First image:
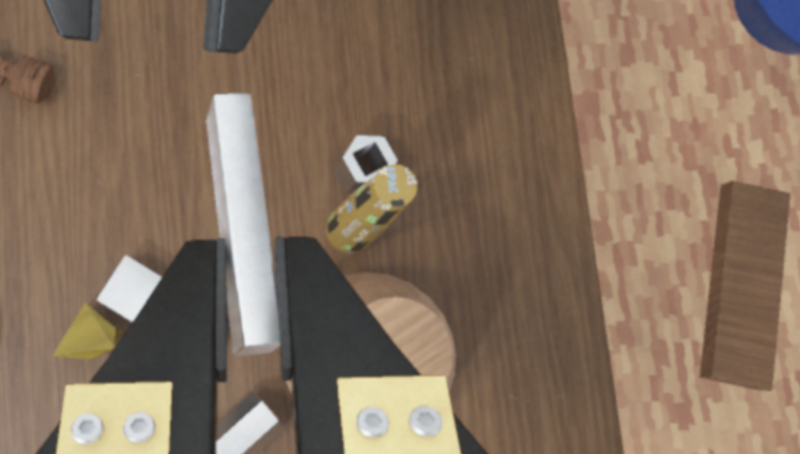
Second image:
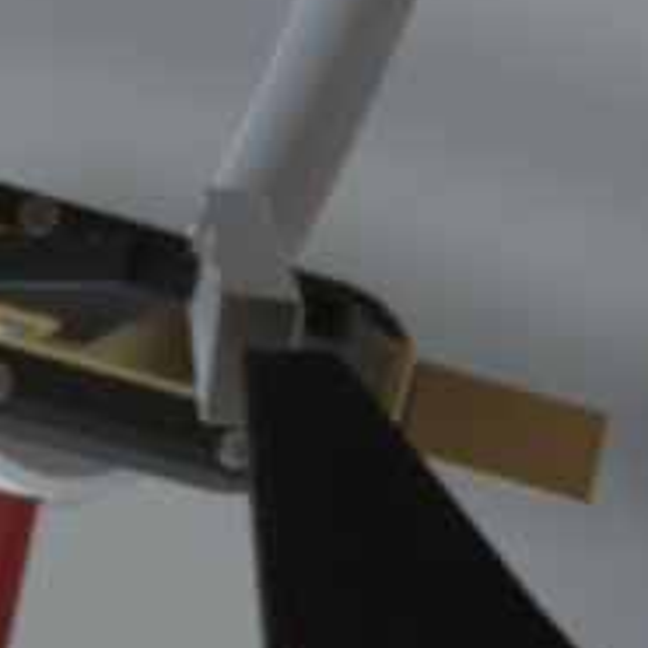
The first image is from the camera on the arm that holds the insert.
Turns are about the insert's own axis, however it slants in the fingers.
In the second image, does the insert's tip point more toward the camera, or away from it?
toward
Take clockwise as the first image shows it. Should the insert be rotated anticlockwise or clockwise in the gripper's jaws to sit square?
anticlockwise
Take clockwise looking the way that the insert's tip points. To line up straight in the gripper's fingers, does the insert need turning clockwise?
no
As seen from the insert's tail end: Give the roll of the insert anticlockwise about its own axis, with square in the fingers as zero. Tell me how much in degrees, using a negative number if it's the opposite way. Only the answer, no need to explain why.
-11
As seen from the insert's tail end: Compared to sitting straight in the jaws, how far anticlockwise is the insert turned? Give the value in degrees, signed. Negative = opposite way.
-11
